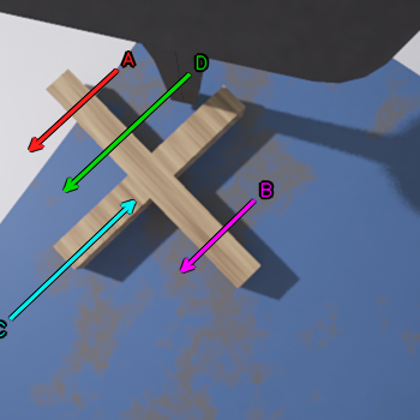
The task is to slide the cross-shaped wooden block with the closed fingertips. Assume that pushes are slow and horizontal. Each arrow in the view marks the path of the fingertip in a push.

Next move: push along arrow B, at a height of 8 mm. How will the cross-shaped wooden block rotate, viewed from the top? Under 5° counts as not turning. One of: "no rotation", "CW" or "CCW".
CW
